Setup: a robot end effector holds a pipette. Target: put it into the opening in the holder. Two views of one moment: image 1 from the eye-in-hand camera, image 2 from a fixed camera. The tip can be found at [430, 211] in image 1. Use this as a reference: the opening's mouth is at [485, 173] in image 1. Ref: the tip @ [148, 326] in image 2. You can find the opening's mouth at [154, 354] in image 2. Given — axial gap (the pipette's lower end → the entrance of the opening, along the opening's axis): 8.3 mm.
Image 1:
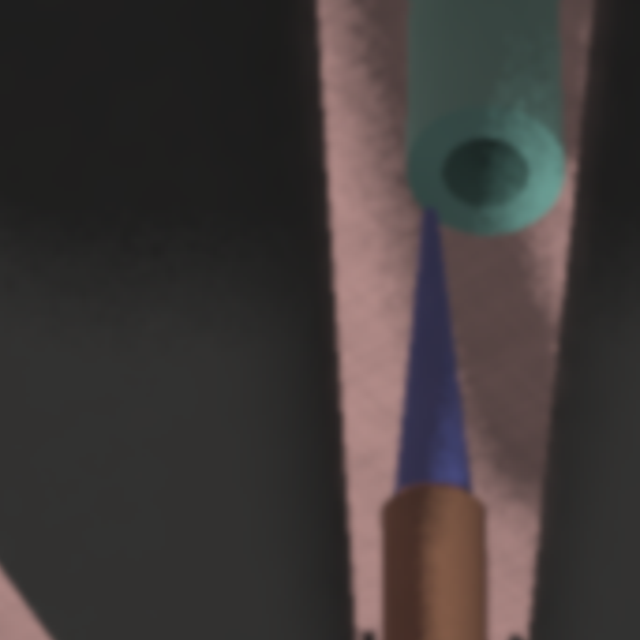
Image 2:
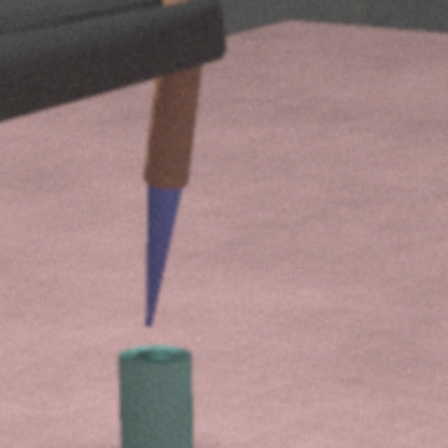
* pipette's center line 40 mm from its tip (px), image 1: [434, 581]
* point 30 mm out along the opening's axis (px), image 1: [487, 407]
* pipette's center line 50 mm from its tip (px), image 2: [174, 104]
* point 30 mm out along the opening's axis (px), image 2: [151, 225]
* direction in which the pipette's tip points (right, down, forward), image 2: [-0.09, 0.97, 0.22]
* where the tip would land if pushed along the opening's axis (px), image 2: [149, 362]
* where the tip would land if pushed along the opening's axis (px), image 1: [430, 150]

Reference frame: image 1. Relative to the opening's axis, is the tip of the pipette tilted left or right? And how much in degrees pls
left, 1 degree

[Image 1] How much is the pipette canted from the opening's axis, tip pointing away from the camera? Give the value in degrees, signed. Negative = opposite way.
-8

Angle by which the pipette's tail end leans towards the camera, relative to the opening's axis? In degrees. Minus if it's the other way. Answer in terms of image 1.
-8

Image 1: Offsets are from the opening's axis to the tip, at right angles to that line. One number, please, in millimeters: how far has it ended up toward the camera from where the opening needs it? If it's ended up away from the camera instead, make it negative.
+2.8 mm

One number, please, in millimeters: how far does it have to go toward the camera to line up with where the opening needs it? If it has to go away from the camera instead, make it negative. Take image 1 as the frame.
-2.8 mm
